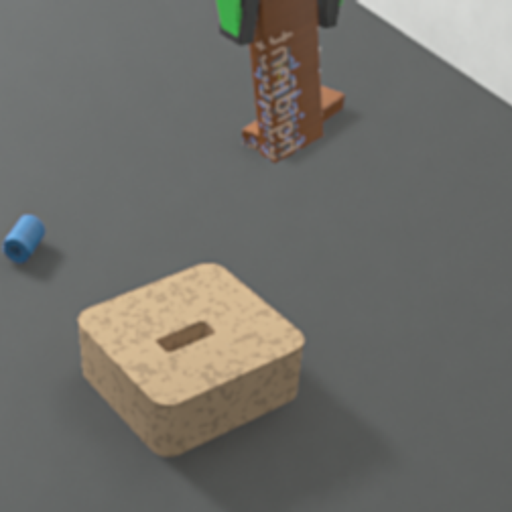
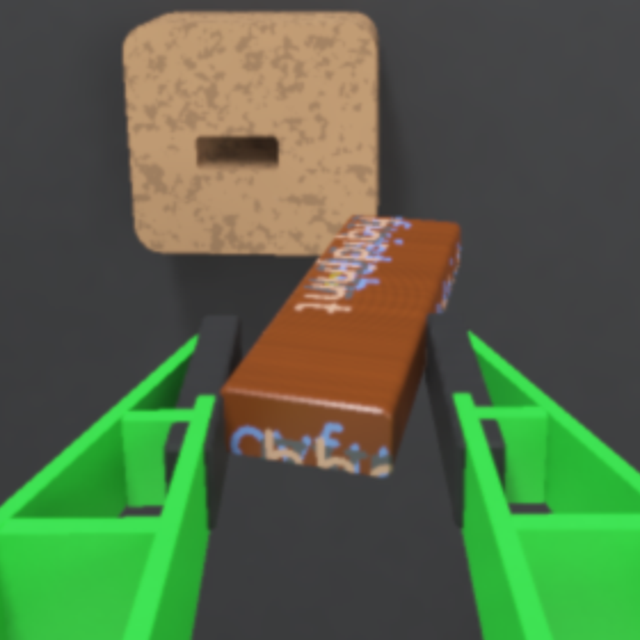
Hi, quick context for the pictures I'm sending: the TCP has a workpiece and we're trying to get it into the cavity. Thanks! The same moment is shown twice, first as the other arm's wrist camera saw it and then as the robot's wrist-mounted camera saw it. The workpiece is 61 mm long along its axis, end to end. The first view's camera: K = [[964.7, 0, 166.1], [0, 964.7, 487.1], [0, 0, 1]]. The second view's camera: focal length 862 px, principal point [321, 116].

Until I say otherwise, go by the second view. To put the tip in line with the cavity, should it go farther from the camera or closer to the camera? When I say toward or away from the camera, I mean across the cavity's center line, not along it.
farther
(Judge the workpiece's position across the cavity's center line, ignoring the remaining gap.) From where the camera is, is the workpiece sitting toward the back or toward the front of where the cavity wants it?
front
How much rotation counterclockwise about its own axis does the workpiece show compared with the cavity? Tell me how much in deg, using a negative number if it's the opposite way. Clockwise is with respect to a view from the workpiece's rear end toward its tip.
0
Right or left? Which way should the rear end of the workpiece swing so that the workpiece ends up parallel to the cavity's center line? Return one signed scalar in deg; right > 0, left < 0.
+11
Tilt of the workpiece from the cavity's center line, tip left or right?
right
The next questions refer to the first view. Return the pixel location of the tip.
[292, 145]
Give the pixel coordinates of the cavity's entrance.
[185, 336]
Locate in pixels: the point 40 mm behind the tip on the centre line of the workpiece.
[282, 21]
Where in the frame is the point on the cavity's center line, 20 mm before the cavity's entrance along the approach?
[186, 288]
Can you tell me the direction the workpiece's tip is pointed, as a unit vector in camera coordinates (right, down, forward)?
[0.17, 0.59, 0.79]
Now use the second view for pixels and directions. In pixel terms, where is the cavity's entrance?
[237, 153]
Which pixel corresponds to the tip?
[403, 240]
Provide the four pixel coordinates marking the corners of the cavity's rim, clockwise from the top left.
[195, 135], [278, 135], [279, 170], [197, 170]
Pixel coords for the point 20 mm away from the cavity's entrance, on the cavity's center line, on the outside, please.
[221, 177]
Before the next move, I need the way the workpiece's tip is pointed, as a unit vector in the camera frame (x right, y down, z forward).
[0.27, -0.21, 0.94]
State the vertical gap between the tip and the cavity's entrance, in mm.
57.9 mm
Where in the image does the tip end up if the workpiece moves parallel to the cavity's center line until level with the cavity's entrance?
[401, 151]
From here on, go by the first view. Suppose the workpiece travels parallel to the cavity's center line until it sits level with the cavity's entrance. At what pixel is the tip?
[277, 296]
